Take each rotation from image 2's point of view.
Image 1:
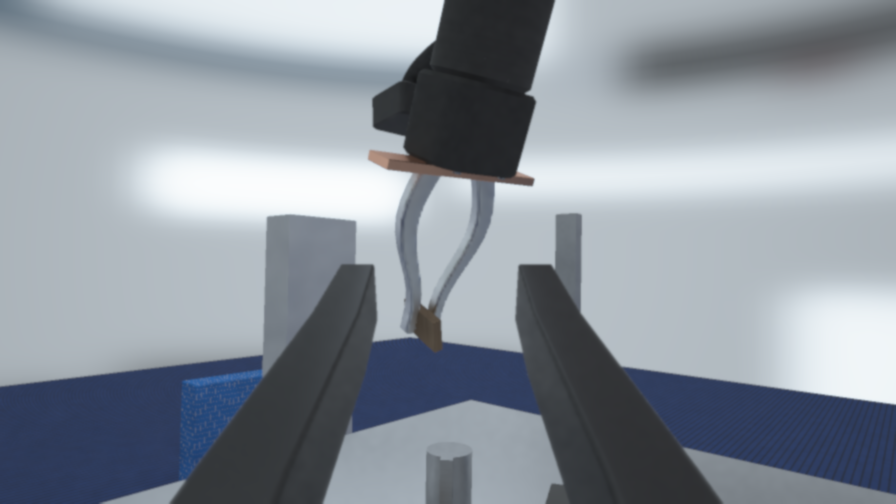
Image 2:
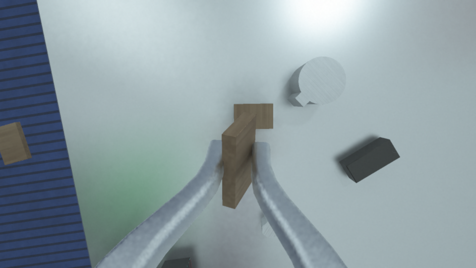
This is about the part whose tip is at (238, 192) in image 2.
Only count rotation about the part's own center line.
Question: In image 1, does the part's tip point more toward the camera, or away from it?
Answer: toward
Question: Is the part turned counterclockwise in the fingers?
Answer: no
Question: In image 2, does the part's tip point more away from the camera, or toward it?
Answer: away
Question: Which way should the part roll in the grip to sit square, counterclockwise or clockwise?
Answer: counterclockwise
